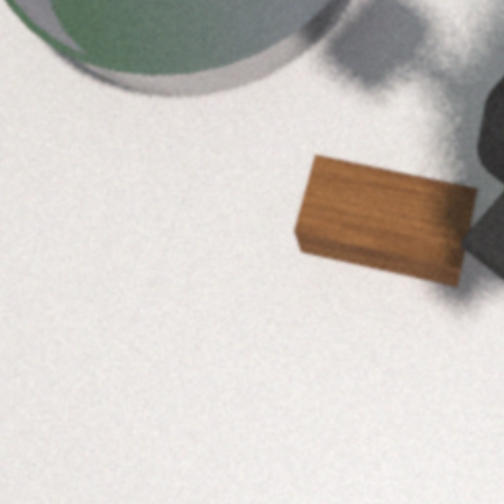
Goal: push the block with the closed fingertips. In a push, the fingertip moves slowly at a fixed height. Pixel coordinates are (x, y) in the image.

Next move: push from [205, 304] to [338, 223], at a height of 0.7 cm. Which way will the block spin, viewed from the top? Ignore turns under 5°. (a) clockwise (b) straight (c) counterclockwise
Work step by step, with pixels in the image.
In the image, it goes mostly right.
The center of mass is at [387, 221]. Projected to the push's height, it's at [387, 227].
The push's line passes above the center of mass.
Pushing right, above the center of mass, turns it clockwise.
Answer: a
